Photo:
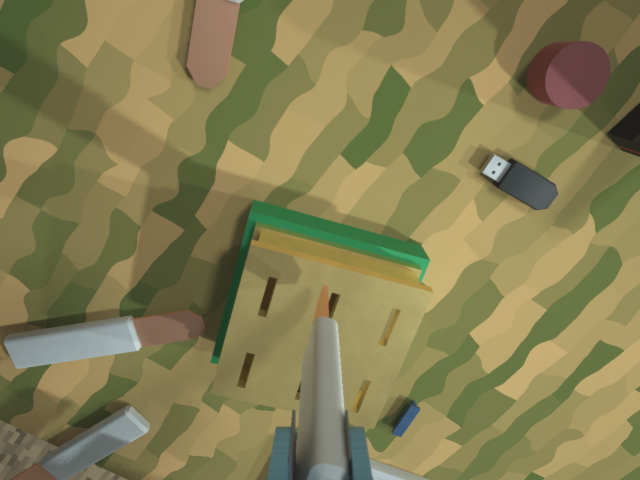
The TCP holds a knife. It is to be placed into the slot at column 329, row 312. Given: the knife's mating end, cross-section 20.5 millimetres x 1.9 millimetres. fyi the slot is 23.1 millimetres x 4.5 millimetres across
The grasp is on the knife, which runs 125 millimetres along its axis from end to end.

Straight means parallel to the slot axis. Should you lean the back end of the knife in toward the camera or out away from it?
away
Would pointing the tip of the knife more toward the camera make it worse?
No
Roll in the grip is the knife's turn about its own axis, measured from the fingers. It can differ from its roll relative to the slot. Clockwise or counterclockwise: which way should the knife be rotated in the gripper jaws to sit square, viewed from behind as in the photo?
Counterclockwise
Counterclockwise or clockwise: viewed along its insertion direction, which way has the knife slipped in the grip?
It has slipped clockwise in the grip.
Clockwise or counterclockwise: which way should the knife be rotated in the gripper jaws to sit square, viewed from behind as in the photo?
Counterclockwise
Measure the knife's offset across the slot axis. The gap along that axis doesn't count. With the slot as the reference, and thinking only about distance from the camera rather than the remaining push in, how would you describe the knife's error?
Closer to the camera than the target
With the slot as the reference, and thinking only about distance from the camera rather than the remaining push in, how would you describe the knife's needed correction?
Further from the camera
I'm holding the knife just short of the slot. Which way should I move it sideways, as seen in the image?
Right.
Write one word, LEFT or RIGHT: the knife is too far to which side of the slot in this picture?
LEFT
